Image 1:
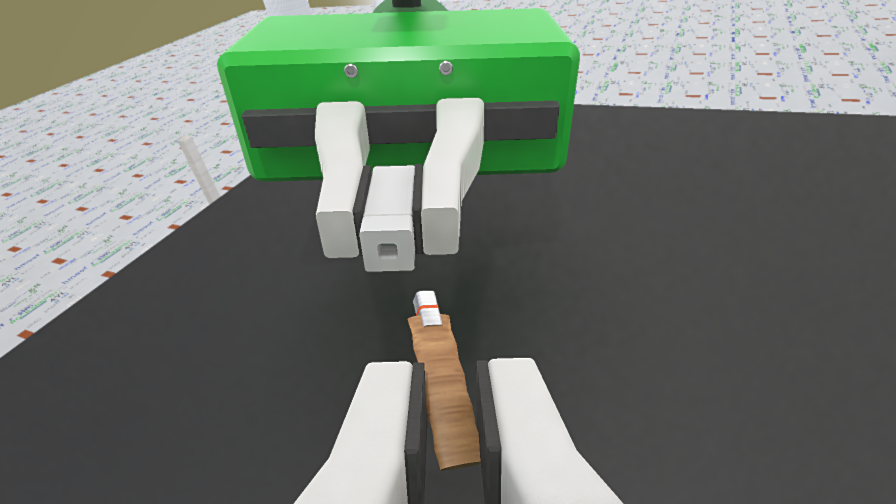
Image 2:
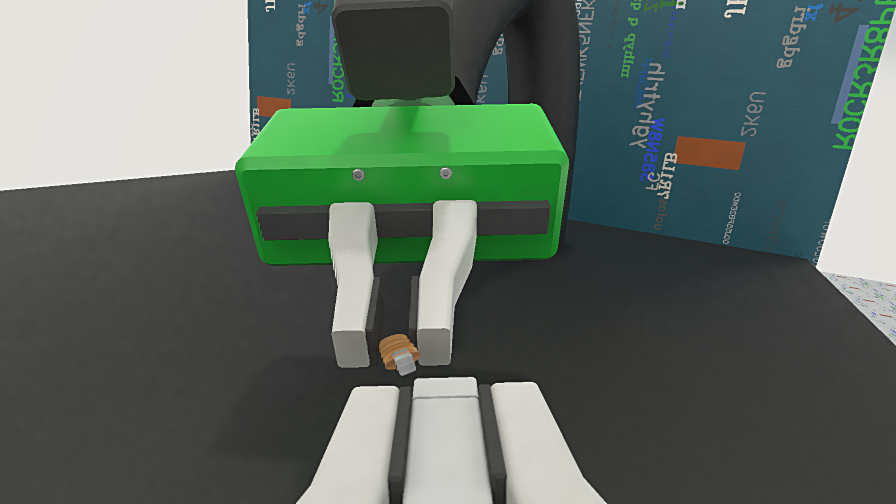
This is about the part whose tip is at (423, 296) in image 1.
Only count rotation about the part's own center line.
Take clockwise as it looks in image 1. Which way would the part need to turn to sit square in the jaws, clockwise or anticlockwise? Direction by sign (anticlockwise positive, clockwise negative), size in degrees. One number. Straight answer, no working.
17
